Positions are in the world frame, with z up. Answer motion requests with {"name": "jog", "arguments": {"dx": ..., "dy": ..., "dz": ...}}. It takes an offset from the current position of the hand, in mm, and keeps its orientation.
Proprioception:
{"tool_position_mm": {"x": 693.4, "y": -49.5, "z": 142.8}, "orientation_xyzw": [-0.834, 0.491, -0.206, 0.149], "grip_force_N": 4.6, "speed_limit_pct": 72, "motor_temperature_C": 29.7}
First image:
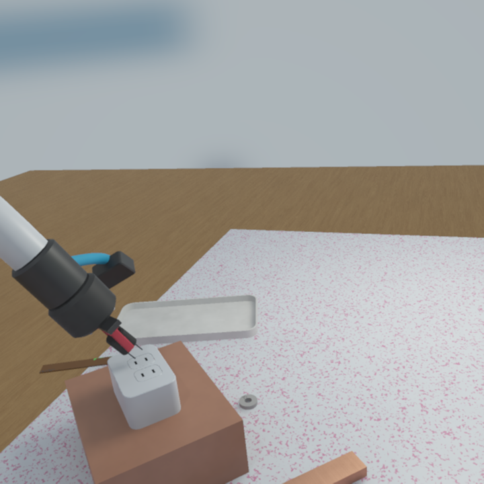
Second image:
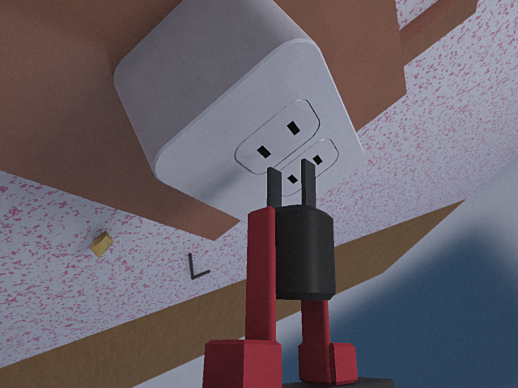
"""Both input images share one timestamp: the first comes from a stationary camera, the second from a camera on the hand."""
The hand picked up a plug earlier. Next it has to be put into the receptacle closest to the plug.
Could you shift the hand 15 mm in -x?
{"name": "jog", "arguments": {"dx": -15.0, "dy": 0.0, "dz": 0.0}}
